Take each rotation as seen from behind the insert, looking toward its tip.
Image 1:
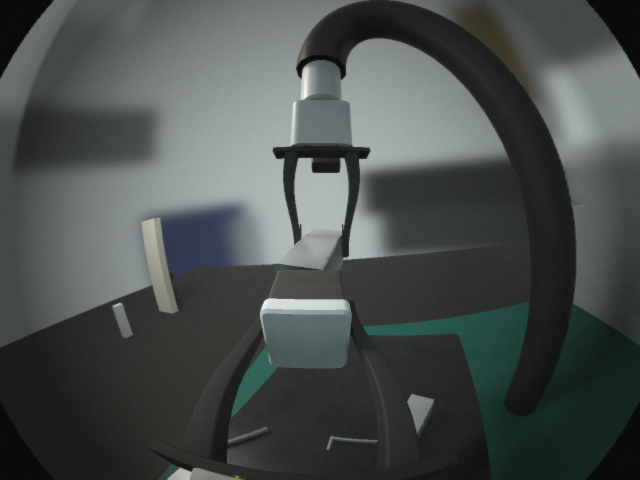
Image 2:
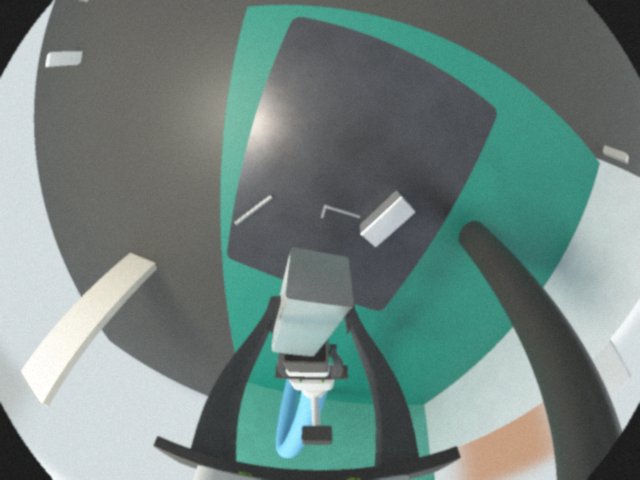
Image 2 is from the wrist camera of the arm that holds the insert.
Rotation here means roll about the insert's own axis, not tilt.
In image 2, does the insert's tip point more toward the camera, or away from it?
Away
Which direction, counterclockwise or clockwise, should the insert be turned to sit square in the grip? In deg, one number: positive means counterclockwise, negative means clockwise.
0.1
